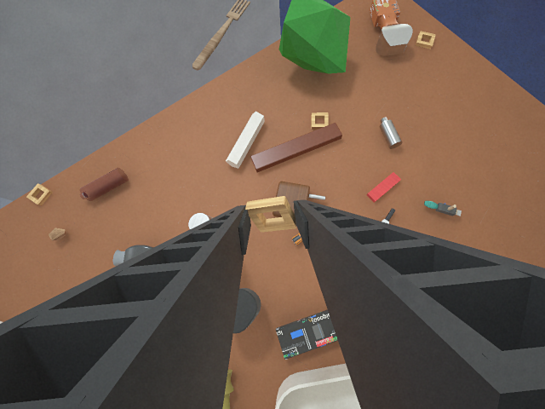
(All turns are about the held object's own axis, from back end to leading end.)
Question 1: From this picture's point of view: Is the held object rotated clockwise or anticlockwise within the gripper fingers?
Anticlockwise
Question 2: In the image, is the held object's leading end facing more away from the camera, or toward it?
Away
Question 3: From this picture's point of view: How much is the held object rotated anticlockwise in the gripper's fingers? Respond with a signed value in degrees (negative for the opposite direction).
17.7
